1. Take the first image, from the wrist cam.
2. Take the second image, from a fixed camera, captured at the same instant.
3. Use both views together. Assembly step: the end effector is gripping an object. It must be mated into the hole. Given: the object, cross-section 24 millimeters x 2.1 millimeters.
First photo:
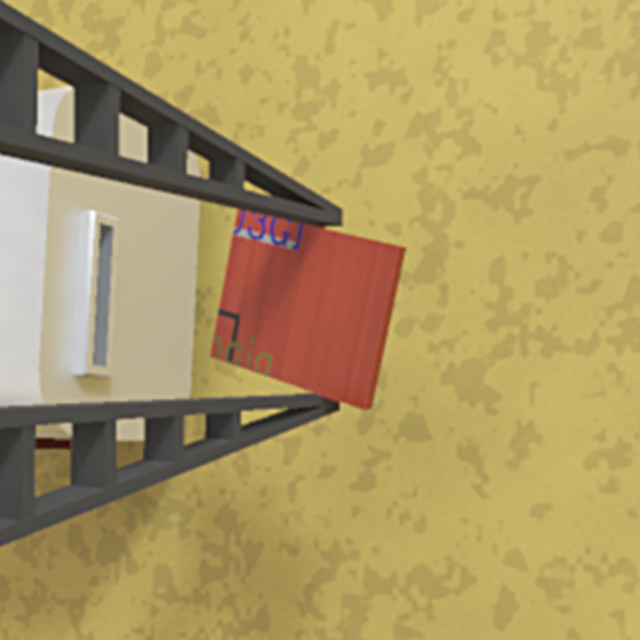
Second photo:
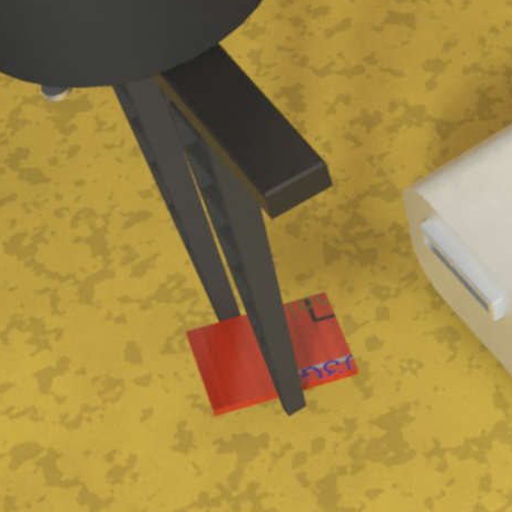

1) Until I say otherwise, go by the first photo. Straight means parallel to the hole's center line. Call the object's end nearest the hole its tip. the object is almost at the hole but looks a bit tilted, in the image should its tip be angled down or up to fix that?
its tip should be angled down.

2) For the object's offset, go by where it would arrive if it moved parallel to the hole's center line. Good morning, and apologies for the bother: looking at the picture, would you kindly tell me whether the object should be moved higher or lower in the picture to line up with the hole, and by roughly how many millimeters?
Lower, by 0.8 mm

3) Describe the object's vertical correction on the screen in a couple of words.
Move it down

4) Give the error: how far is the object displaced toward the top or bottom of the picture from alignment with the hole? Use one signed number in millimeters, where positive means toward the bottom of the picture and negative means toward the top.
-0.8 mm

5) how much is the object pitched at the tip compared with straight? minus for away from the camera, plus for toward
-8.6°

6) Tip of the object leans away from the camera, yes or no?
Yes

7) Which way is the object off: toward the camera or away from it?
Toward the camera, 4.2 mm.

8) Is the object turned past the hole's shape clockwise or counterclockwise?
counterclockwise

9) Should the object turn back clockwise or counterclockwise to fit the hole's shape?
clockwise

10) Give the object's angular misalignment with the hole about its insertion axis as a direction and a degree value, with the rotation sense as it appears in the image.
anticlockwise 5.2 deg
